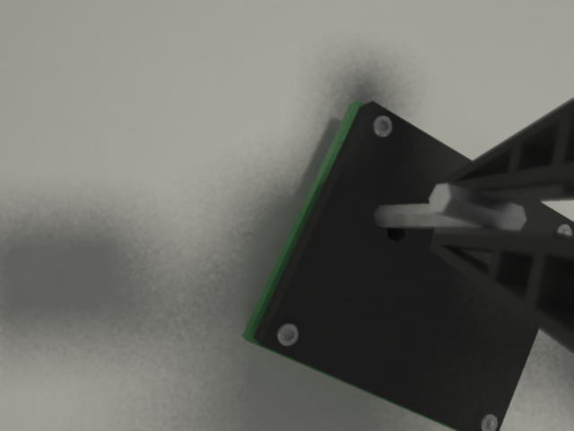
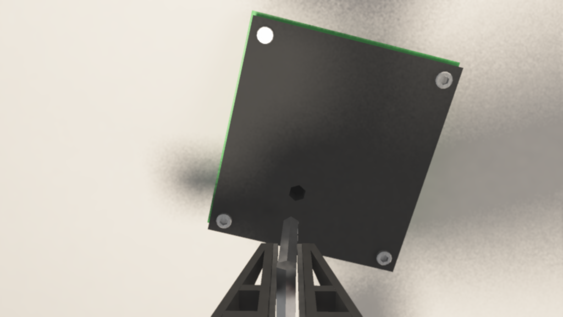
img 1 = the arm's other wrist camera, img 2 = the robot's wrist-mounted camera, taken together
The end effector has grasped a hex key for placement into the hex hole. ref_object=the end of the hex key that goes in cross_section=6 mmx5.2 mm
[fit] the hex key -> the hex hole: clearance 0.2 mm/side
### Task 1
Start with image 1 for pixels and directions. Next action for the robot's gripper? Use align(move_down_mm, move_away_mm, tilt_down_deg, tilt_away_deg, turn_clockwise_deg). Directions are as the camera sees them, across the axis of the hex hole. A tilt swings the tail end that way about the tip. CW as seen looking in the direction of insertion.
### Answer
align(3.9, 8.5, 0, -5, 13)
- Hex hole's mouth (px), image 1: (396, 231)
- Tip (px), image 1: (382, 216)
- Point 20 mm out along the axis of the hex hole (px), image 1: (434, 233)
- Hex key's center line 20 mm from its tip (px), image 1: (428, 216)
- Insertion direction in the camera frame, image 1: [-0.28, 0.00, 0.96]
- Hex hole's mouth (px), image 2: (297, 193)
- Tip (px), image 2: (290, 224)
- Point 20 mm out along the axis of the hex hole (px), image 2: (297, 213)
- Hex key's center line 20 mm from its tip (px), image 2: (289, 244)
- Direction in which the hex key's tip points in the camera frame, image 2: [0.04, -0.19, 0.98]
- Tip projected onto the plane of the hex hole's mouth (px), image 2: (291, 215)
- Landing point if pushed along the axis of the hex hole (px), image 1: (369, 216)
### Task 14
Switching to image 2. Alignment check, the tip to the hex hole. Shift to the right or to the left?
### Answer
Right
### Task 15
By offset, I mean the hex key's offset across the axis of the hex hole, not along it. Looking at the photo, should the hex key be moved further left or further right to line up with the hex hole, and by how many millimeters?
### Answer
Further right, 2.3 mm
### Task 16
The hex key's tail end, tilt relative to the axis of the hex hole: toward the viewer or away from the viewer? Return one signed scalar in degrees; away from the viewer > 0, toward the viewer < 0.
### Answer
-5.2
